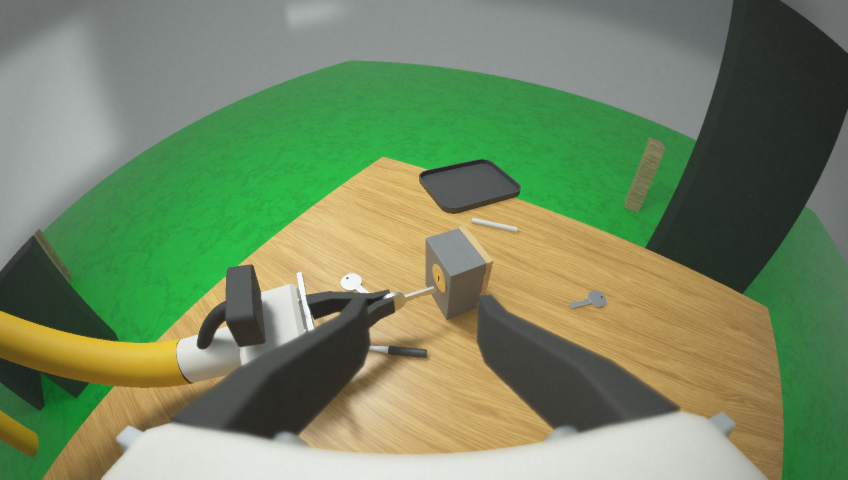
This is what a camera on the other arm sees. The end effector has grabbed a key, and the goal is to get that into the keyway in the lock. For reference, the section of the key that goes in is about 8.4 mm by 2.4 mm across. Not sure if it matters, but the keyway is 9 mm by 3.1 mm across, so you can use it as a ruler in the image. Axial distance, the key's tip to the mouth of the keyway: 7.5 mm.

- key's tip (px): (436, 289)
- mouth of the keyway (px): (438, 278)
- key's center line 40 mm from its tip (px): (397, 301)
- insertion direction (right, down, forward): [0.91, -0.28, 0.30]
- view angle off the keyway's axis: 72°
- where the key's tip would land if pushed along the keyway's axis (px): (442, 286)
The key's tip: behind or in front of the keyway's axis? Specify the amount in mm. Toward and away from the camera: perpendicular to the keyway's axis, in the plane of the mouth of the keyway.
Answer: Can't tell exactly from this view: probably between 8.0 mm in front and 6.0 mm behind. I'd look again from closer, or from another side.
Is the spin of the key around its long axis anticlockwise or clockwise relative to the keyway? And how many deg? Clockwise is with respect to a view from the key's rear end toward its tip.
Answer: Unclear from this view: somewhere between 8° clockwise and 47° anticlockwise. I'd look again from closer, or from another side.
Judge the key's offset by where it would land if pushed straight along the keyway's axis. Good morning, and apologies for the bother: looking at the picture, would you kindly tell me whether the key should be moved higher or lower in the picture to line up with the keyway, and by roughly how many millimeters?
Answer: Higher, by 8.8 mm
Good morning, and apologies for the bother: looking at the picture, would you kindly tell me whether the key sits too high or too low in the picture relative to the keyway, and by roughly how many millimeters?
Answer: Too low, by 8.8 mm
